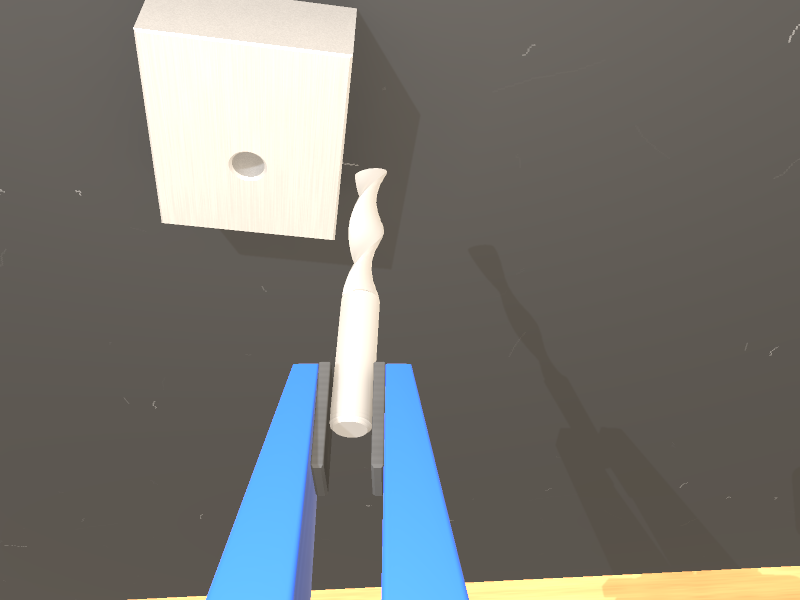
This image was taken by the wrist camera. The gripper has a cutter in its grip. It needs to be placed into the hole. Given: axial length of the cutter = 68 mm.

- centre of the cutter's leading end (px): x=370, y=174
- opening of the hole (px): x=247, y=166
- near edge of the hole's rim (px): x=248, y=154
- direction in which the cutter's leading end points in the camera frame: [0.03, -0.80, 0.60]
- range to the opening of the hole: 21.4 cm
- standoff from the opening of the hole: 0.0187 m
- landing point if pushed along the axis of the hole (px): x=373, y=125
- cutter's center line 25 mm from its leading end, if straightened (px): x=367, y=249
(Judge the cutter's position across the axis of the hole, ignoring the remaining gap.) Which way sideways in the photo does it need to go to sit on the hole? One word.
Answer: left
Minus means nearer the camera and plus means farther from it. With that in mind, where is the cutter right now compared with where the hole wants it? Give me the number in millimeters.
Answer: -20.2 mm
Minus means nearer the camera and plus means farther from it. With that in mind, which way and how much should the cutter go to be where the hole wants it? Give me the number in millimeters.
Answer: +20.2 mm
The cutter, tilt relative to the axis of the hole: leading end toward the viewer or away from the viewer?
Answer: toward
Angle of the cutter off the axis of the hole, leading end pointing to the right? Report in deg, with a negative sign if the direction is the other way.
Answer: 1
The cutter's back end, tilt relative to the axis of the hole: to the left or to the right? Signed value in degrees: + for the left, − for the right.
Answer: 1
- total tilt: 3°
